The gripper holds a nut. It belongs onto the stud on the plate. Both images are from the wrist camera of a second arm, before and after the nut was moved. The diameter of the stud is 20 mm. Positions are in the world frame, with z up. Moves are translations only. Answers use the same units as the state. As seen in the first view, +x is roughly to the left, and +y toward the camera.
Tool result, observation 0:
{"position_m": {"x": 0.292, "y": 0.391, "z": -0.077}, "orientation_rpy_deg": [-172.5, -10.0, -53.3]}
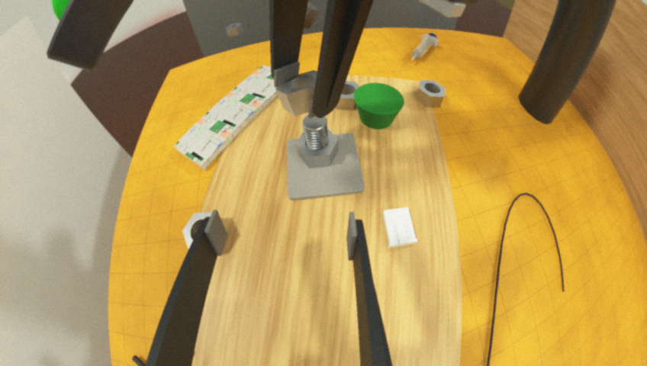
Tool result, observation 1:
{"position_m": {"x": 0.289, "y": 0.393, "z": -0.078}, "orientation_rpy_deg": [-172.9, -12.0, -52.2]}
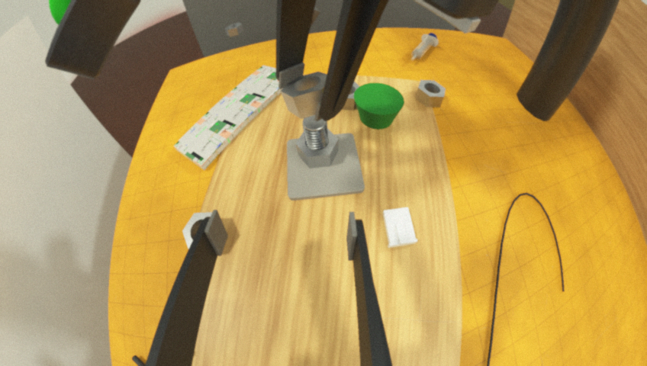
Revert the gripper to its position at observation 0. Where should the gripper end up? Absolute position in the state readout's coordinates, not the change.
{"x": 0.292, "y": 0.391, "z": -0.077}
